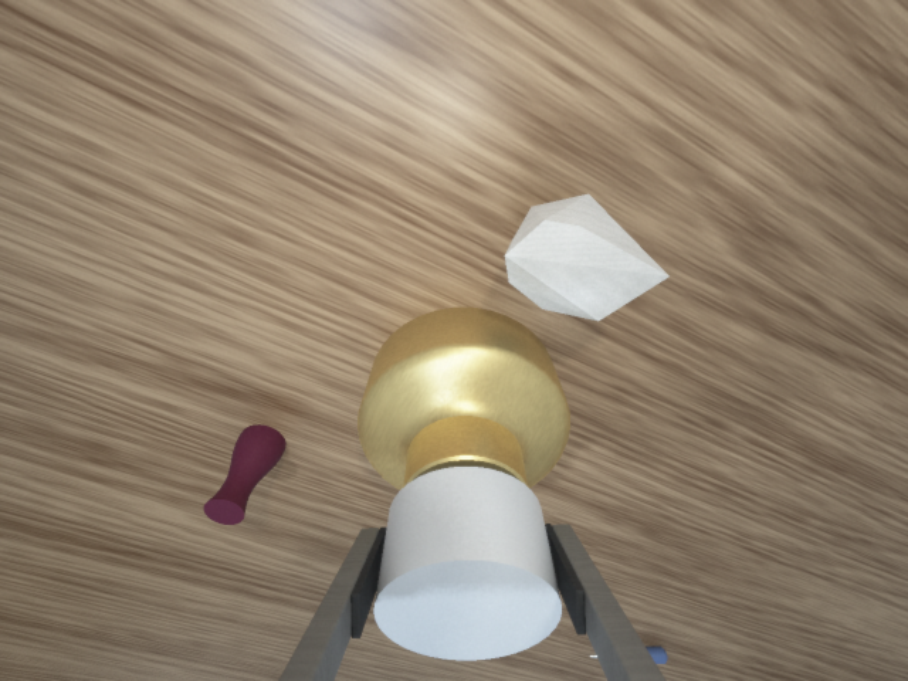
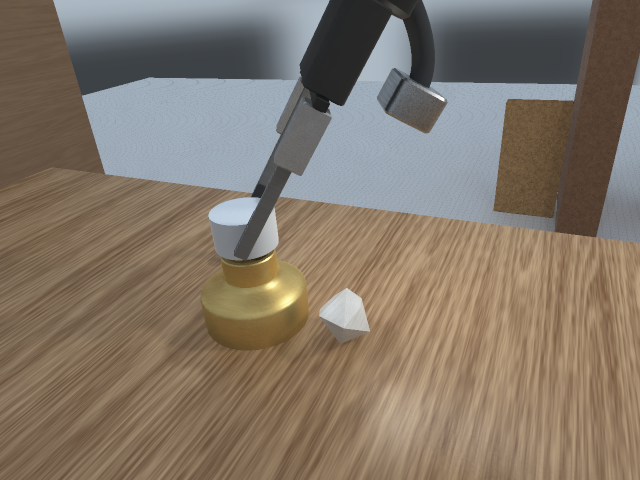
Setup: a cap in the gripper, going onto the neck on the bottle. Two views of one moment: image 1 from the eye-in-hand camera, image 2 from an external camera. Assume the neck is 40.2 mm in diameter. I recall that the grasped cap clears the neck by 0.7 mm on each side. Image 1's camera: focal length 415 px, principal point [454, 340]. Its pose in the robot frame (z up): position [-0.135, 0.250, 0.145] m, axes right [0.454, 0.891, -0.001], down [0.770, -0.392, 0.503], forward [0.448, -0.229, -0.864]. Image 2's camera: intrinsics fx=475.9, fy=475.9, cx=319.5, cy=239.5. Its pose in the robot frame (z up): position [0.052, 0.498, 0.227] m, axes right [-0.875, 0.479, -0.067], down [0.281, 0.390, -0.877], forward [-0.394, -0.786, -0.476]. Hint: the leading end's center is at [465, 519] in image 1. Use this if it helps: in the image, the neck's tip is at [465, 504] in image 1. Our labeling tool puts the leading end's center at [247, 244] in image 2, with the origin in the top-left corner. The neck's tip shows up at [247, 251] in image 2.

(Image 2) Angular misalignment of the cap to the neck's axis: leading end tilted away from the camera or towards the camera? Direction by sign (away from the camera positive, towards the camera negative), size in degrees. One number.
0
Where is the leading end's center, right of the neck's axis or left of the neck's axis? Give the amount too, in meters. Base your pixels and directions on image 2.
0.0003 m right
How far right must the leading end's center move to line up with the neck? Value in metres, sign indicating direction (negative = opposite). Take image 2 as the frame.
-0.0003
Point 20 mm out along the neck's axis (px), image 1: [467, 566]
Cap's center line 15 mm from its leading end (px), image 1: [466, 568]
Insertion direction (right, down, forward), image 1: [0.00, -0.50, 0.86]
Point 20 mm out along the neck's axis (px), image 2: [243, 226]
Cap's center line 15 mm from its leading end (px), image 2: [244, 225]
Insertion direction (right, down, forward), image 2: [0.07, 0.88, 0.48]
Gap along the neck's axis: 0.0058 m
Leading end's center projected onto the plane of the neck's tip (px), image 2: [248, 251]
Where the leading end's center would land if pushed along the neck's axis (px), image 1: [464, 503]
